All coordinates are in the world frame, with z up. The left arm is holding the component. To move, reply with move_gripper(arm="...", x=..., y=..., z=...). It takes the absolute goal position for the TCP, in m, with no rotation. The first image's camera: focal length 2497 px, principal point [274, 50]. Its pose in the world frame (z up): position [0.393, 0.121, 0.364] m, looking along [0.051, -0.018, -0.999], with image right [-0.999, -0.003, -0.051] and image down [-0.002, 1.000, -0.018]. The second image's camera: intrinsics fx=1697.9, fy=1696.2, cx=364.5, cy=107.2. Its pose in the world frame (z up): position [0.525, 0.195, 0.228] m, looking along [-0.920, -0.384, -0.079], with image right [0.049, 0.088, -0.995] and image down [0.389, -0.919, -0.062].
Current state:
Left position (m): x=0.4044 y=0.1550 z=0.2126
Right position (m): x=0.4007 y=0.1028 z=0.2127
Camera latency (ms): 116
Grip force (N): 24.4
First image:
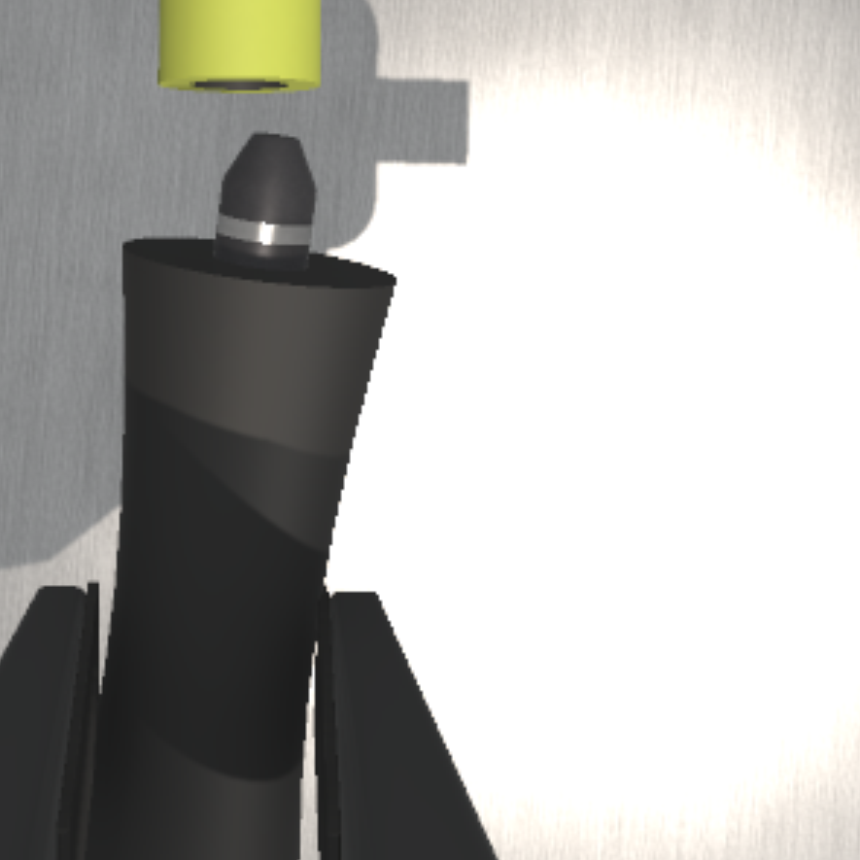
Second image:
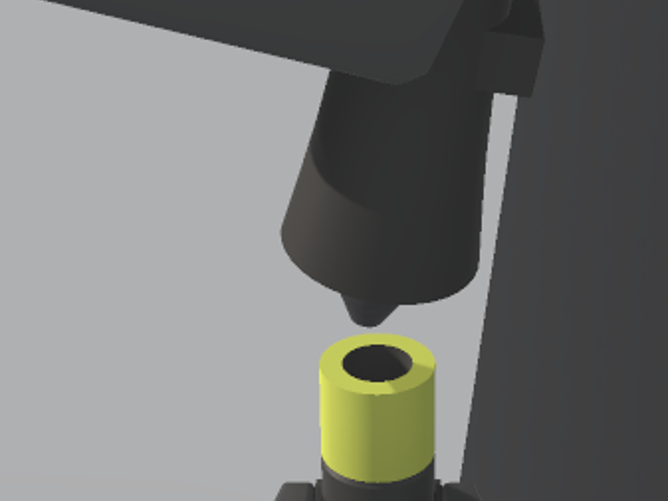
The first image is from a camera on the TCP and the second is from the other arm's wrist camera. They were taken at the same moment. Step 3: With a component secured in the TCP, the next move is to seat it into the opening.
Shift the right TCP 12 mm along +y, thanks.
move_gripper(arm="right", x=0.4007, y=0.1148, z=0.2127)
